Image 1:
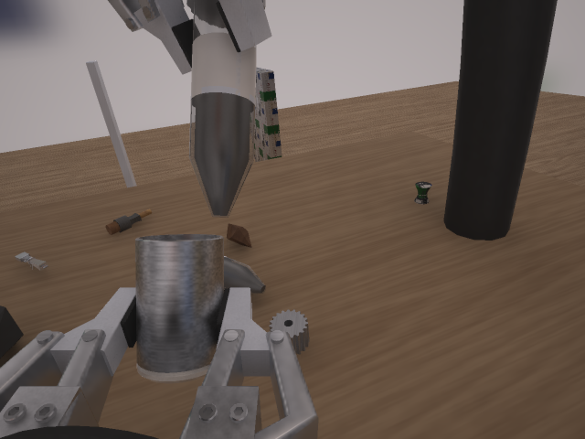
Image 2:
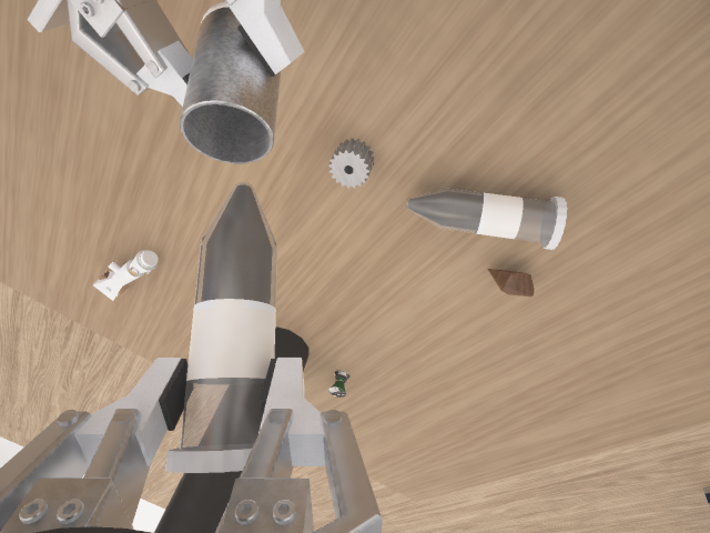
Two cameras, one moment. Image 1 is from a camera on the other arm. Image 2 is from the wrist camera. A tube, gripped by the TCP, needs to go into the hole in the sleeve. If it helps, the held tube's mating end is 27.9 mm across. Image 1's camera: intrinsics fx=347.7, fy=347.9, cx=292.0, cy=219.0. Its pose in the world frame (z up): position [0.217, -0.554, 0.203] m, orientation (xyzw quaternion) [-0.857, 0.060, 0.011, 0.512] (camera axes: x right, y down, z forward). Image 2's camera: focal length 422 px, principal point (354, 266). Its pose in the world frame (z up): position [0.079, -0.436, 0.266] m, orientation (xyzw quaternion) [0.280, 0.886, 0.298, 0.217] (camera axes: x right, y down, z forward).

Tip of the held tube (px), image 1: (220, 217)
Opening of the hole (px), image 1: (181, 237)
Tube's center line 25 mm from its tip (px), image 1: (221, 160)
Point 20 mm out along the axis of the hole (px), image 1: (180, 185)
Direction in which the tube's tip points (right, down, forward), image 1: [-0.02, 1.00, -0.05]
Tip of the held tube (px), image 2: (244, 186)
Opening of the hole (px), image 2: (227, 136)
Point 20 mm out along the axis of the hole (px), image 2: (220, 182)
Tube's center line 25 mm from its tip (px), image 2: (240, 245)
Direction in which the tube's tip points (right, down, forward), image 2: [-0.03, -0.94, 0.34]
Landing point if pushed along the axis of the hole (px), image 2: (246, 171)
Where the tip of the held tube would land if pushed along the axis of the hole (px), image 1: (220, 233)
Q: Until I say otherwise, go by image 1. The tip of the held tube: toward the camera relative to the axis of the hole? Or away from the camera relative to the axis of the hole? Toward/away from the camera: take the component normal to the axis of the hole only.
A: Away
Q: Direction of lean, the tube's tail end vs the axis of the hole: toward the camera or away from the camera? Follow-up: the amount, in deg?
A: 3.8 degrees away
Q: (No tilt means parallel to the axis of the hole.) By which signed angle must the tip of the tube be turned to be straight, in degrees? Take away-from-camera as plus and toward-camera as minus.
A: +3.8°
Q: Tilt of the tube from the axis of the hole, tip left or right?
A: Left
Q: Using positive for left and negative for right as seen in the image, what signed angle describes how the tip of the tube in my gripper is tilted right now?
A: 2.1°
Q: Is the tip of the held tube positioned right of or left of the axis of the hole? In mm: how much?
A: 15.7 mm right
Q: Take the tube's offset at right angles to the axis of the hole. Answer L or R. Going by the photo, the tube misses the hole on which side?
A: R
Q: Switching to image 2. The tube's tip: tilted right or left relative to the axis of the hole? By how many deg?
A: 3.0 degrees left
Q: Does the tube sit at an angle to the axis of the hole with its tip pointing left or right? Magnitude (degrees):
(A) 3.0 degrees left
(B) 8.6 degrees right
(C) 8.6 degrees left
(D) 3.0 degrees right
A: A
